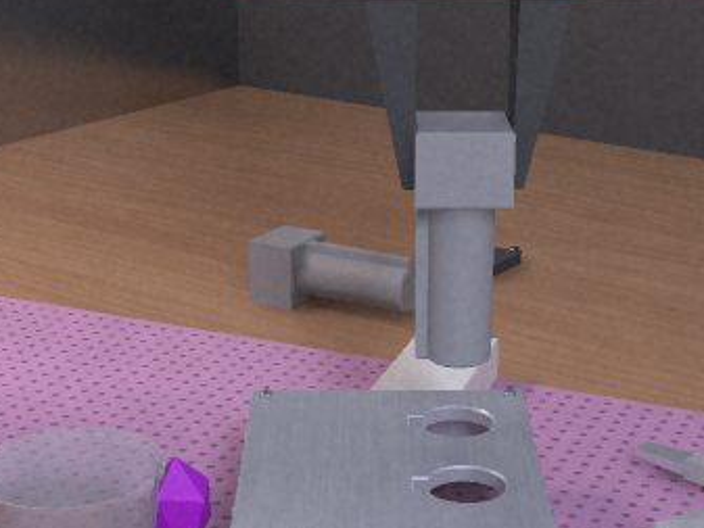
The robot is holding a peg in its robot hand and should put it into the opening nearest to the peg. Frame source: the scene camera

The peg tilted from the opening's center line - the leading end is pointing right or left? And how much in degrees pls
0 degrees

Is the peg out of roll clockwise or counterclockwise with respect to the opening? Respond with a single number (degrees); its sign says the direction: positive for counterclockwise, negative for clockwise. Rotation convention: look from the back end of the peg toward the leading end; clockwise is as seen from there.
0

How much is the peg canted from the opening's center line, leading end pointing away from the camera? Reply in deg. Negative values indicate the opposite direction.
0
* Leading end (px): (458, 357)
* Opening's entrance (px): (456, 420)
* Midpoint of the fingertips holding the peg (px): (461, 184)
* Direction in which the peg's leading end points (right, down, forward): [0.00, 0.94, 0.35]
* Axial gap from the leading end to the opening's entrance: 25.4 mm
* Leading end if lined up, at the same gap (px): (458, 357)
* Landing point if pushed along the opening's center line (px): (456, 420)
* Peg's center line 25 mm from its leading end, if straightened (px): (459, 292)
